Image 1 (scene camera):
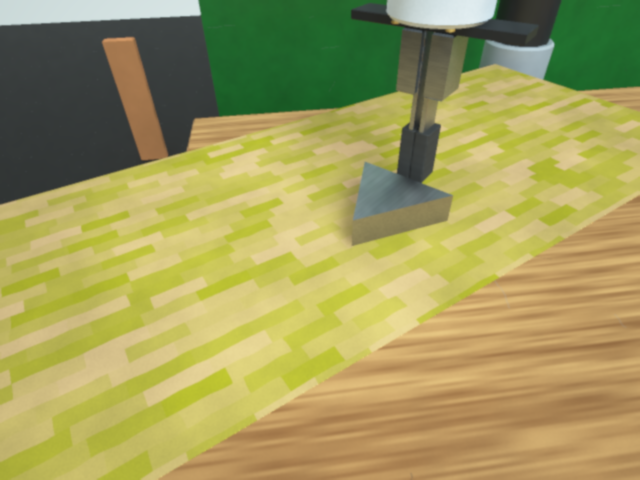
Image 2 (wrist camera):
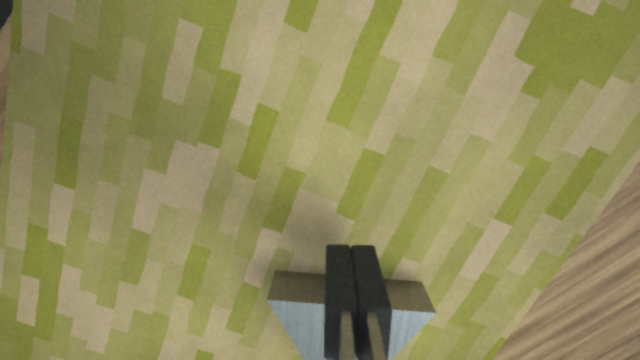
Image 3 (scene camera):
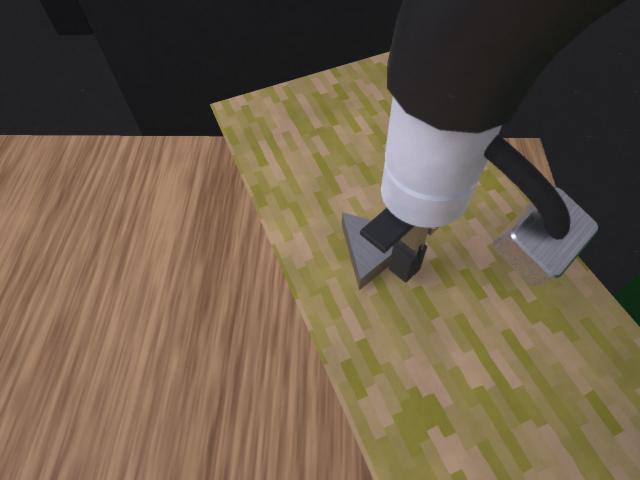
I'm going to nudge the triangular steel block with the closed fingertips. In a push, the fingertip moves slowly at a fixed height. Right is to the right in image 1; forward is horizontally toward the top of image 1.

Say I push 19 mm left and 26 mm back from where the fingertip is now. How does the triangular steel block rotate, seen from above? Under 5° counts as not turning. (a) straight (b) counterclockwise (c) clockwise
a
